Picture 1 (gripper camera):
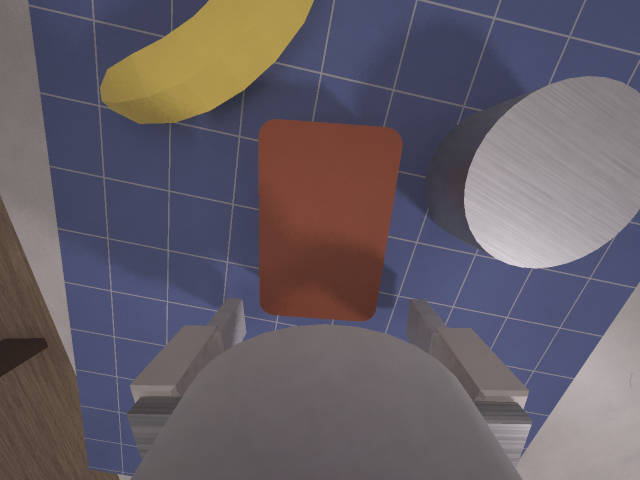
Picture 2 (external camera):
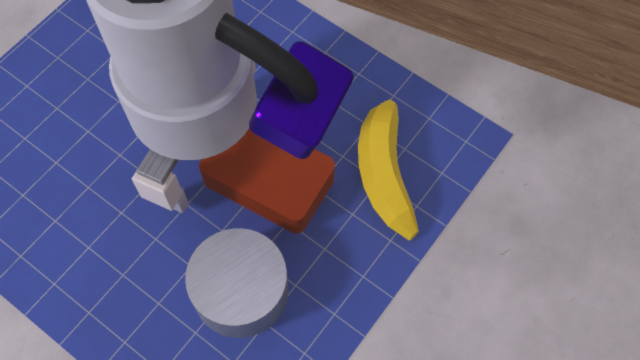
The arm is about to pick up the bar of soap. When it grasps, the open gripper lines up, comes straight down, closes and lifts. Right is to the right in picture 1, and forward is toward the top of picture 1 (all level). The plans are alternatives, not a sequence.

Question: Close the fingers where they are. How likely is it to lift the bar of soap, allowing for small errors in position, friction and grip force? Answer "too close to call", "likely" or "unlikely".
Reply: unlikely

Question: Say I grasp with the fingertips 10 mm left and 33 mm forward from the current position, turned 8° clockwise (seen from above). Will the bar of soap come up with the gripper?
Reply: Yes

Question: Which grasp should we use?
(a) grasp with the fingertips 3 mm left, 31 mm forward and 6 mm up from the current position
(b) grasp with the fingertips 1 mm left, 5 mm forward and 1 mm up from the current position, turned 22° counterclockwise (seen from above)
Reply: (a)

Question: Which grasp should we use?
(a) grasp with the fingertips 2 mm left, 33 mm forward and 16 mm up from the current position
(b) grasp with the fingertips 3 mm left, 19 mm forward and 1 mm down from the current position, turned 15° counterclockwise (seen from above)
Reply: (b)

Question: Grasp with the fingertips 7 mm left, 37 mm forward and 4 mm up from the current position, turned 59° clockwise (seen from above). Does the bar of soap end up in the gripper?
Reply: No

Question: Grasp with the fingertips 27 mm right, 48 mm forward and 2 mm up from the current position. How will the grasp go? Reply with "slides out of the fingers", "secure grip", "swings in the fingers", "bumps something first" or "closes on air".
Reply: bumps something first
